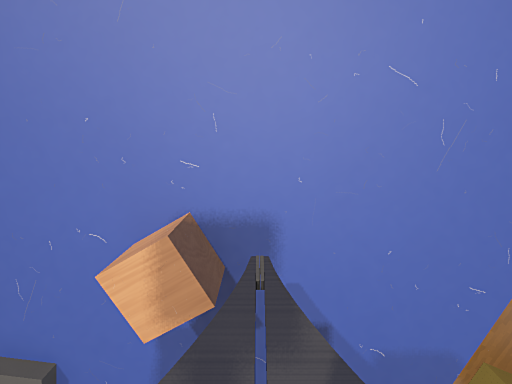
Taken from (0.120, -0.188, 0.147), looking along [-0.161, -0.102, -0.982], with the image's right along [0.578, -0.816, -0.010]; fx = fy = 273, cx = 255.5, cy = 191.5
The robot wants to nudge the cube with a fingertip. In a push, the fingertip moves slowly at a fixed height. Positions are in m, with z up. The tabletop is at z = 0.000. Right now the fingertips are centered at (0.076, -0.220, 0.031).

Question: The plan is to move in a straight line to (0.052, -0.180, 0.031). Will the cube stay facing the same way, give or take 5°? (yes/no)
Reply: no
